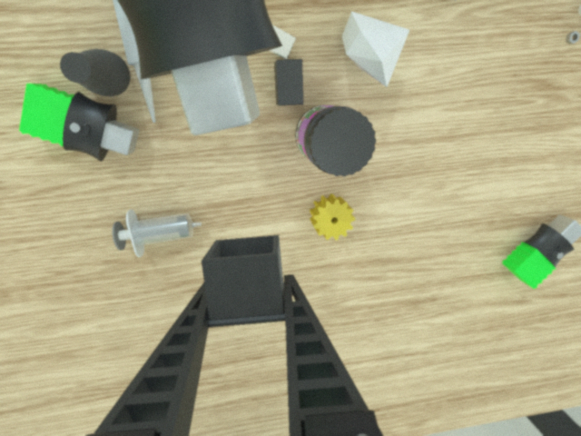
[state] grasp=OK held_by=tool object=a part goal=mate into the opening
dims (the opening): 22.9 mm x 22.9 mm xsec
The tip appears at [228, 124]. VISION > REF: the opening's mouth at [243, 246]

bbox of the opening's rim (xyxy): [207, 236, 274, 258]
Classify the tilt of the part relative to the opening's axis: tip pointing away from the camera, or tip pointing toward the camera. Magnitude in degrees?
away, 9.9°
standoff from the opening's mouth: 46 mm
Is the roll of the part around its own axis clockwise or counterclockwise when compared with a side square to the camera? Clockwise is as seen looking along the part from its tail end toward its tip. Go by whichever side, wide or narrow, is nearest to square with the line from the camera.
clockwise
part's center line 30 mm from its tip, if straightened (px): [217, 37]
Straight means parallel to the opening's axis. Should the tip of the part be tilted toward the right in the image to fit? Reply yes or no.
no
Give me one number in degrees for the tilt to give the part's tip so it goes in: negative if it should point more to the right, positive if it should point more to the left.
+9.1°
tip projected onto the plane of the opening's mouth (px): [241, 243]
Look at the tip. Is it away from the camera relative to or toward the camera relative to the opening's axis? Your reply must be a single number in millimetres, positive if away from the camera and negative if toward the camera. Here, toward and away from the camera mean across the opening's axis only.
5
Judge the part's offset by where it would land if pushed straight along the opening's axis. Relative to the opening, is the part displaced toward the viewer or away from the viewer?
Away from the viewer
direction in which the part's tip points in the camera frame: [0.21, 0.90, 0.39]
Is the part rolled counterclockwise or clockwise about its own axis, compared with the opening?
clockwise
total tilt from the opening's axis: 13.5°
